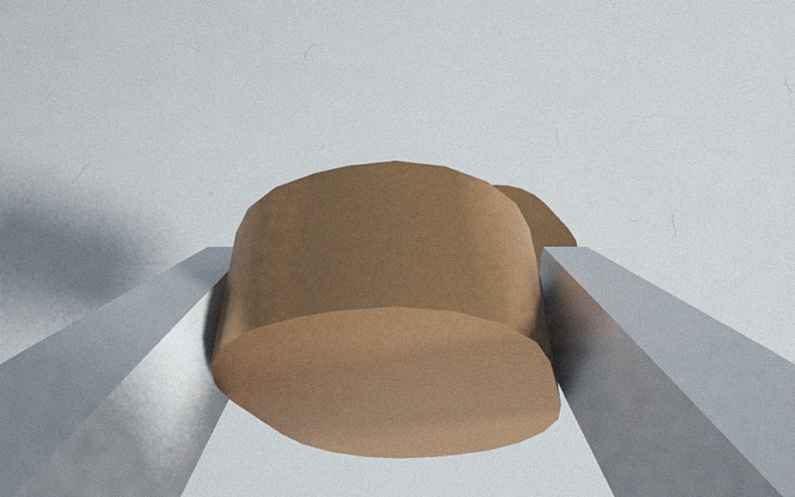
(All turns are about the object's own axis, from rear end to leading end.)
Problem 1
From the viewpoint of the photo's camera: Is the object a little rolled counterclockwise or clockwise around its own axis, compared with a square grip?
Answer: Counterclockwise

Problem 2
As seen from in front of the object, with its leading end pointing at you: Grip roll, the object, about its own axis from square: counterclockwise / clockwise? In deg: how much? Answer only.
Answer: Clockwise, 18°

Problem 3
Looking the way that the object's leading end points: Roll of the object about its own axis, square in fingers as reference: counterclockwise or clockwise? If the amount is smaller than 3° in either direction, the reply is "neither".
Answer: Counterclockwise
